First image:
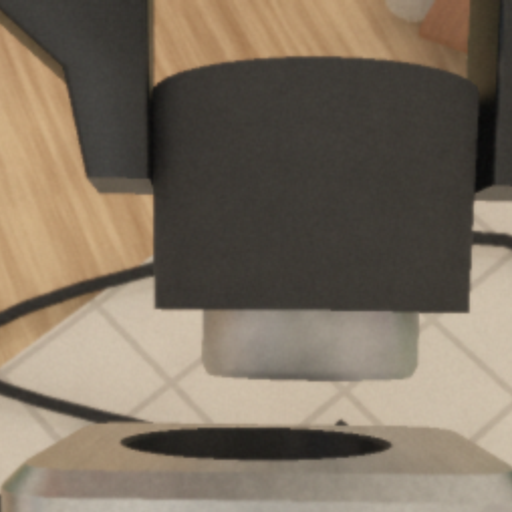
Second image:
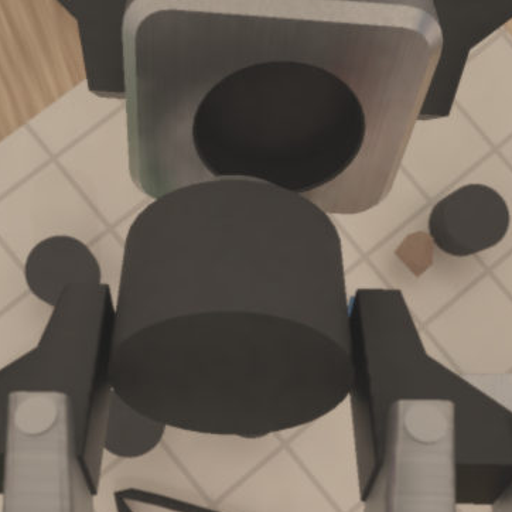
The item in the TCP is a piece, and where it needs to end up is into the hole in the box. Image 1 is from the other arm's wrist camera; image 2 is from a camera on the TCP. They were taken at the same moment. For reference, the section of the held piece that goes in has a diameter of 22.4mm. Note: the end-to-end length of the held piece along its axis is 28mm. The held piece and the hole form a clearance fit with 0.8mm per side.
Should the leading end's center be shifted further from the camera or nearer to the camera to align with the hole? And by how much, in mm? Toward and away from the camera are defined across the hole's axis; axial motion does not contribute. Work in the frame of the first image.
13.9 mm nearer

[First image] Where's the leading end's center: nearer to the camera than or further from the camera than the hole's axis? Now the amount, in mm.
13.9 mm further
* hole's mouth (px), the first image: (256, 441)
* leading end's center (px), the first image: (309, 374)
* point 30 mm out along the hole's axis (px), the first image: (260, 99)
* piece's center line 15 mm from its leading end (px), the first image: (311, 227)
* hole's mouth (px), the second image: (278, 135)
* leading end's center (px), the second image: (233, 224)
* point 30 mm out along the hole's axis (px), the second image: (284, 303)
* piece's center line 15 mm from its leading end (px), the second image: (232, 303)
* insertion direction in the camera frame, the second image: [0.02, -0.80, 0.60]
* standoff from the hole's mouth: 5.4 mm
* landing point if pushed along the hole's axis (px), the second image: (234, 199)
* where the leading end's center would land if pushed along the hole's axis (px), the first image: (308, 426)
